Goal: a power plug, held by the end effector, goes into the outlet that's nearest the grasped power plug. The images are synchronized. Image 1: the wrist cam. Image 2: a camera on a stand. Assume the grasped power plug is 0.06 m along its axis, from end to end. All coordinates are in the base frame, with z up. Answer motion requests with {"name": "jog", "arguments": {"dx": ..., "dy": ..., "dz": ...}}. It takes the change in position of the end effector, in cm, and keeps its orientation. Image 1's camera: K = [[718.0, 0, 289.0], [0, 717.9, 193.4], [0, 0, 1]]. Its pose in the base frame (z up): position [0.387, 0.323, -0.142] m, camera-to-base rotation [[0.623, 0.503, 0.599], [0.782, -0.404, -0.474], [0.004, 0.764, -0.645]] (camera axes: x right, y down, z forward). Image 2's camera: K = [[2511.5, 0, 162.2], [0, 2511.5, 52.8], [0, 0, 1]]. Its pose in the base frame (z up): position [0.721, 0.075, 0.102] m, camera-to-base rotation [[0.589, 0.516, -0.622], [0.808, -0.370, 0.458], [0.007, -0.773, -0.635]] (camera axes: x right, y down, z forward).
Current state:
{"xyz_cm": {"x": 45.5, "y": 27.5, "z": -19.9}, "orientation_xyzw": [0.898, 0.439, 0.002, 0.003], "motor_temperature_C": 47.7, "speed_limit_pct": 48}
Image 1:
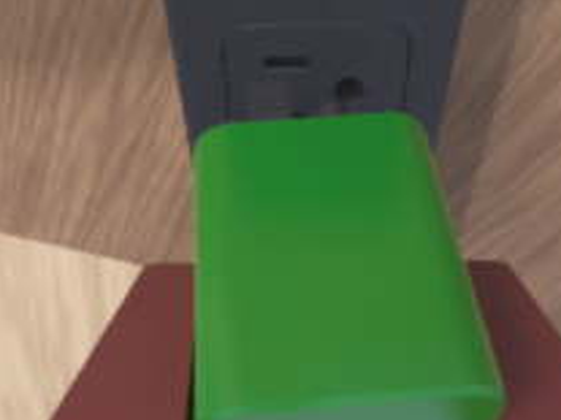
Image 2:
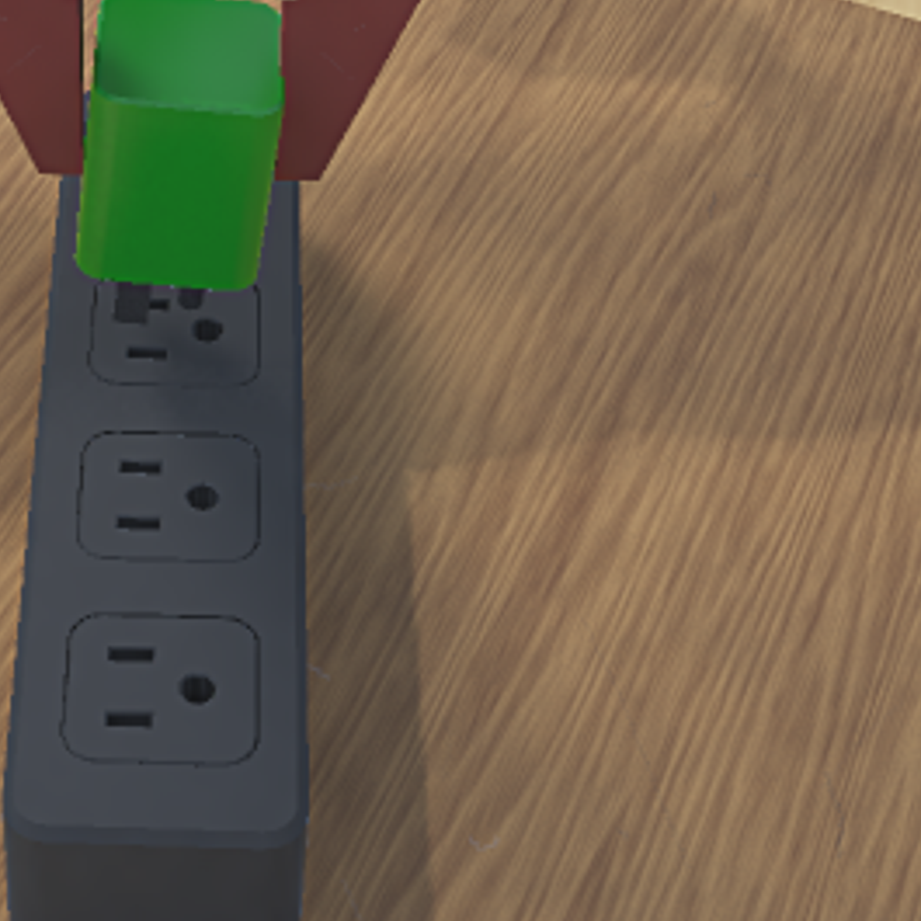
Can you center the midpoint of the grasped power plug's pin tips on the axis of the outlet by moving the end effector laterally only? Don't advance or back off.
{"name": "jog", "arguments": {"dx": 0.3, "dy": 0.2, "dz": 0.0}}
